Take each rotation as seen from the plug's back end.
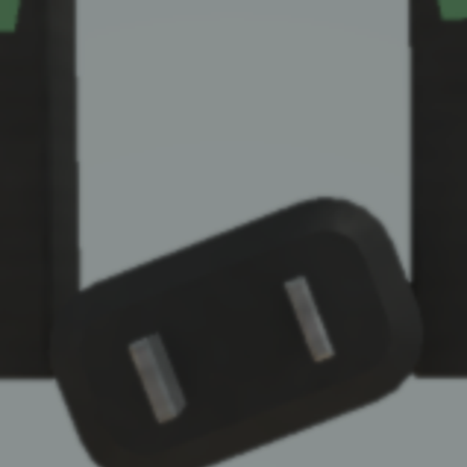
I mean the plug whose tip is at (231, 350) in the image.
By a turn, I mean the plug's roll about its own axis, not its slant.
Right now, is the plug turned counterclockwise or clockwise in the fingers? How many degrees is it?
clockwise, 20.8°
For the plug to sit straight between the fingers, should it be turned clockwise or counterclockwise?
counterclockwise
